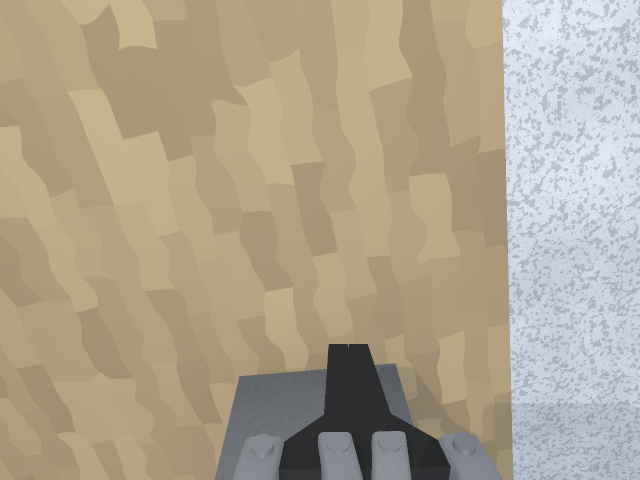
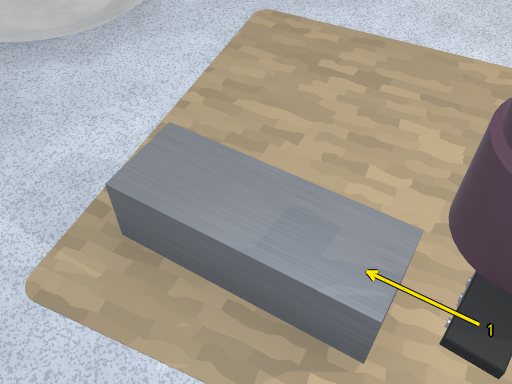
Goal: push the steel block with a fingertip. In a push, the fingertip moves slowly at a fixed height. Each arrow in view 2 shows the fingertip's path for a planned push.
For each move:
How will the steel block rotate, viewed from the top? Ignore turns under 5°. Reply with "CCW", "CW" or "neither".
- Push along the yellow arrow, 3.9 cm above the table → neither
